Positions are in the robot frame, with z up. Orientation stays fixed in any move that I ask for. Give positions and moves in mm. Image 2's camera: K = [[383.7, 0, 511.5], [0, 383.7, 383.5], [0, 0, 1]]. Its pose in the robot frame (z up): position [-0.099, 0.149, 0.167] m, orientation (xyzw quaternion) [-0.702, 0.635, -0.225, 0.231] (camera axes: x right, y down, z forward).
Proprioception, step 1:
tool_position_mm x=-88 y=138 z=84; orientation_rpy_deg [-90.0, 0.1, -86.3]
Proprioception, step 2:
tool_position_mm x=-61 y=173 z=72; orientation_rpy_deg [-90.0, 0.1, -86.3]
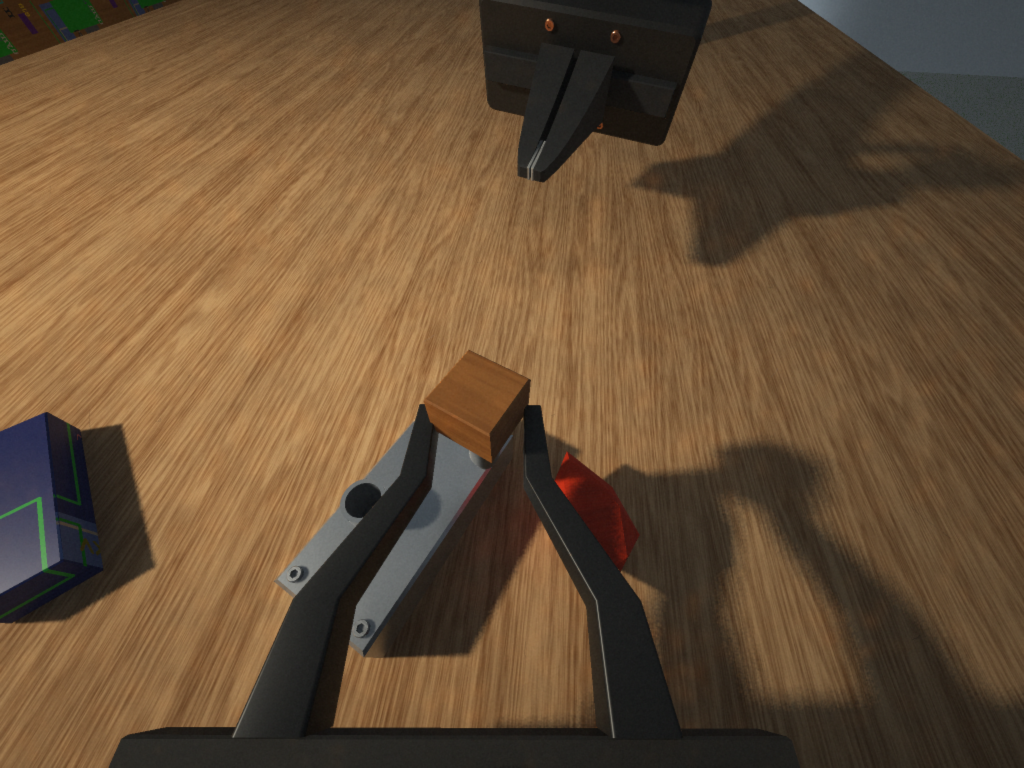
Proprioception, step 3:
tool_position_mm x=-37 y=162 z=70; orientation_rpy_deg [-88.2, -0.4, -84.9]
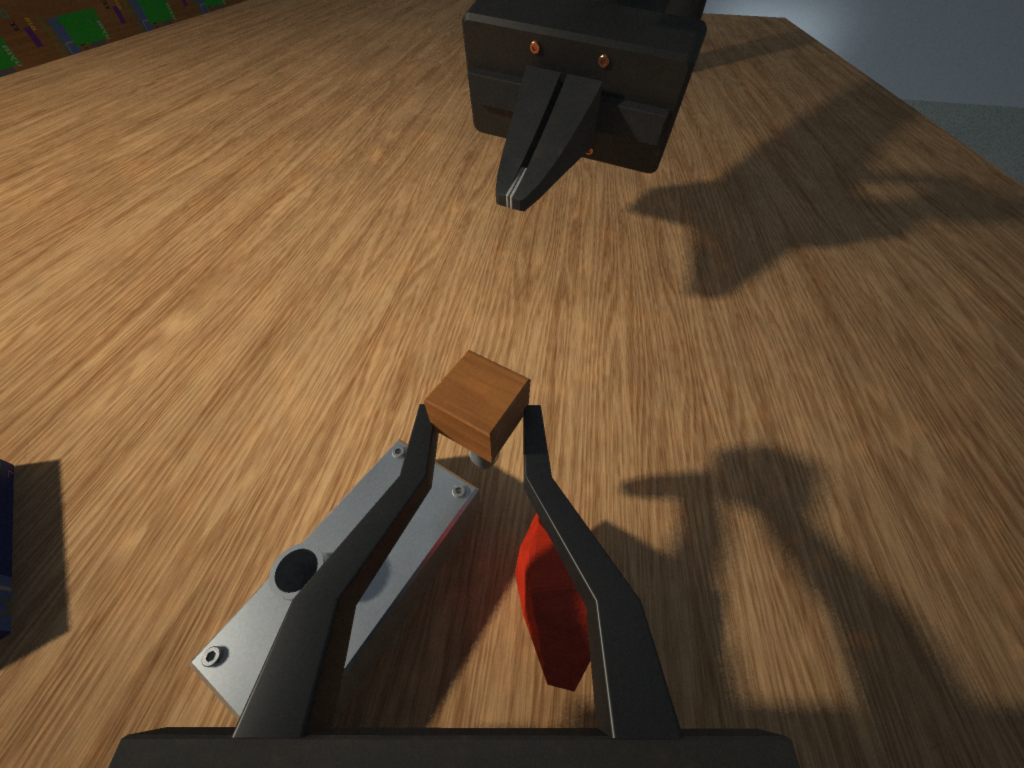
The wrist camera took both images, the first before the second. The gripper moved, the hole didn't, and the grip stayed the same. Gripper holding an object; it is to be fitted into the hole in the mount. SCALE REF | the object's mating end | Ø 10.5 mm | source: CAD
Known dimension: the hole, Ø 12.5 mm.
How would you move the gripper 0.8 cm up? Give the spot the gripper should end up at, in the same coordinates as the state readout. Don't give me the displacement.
x=-37 y=162 z=78
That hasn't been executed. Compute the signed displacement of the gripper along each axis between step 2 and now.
x=24 y=-11 z=-2
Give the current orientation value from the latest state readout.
[-88.2, -0.4, -84.9]
